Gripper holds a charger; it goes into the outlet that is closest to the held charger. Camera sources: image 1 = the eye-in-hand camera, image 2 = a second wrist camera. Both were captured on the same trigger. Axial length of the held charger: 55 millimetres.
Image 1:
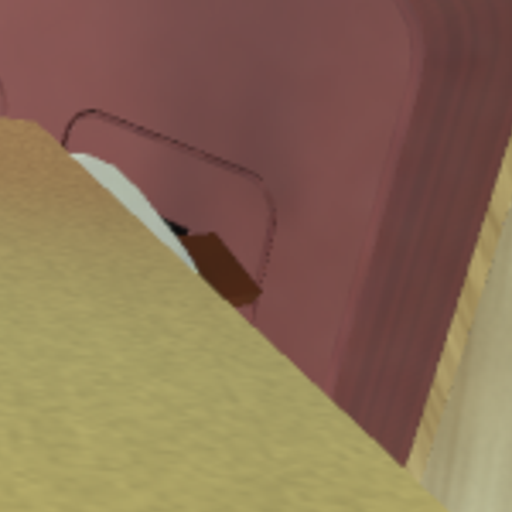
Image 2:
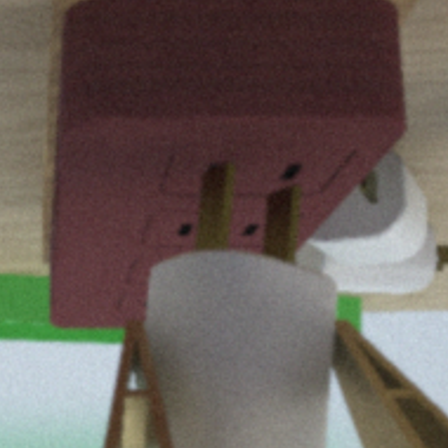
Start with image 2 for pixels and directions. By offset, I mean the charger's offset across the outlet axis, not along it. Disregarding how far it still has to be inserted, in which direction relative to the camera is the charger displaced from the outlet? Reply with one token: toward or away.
toward
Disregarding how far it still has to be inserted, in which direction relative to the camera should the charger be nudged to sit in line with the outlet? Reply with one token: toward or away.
away
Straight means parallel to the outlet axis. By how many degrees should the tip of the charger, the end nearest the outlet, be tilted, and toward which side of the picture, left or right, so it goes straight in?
7° to the left
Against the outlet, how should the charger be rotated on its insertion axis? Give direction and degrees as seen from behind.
Anticlockwise 26°
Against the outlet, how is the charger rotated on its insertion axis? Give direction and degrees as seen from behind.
Clockwise 26°
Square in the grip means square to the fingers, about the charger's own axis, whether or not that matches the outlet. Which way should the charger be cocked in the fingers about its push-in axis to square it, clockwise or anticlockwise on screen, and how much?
anticlockwise, 26°
